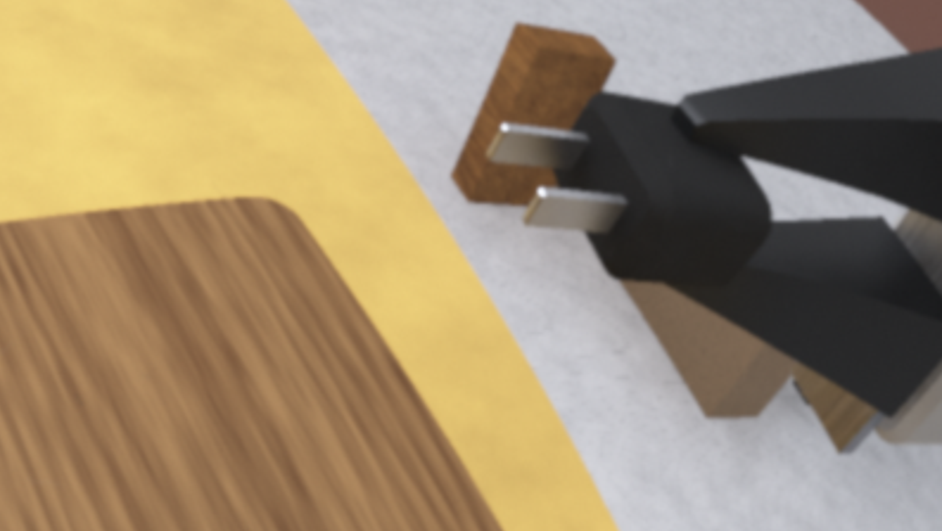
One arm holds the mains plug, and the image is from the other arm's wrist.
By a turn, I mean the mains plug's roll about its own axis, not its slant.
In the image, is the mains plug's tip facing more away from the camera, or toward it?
Toward
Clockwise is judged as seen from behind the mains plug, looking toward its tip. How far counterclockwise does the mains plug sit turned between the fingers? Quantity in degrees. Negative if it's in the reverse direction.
7
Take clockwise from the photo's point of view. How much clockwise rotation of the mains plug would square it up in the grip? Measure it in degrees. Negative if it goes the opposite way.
-7
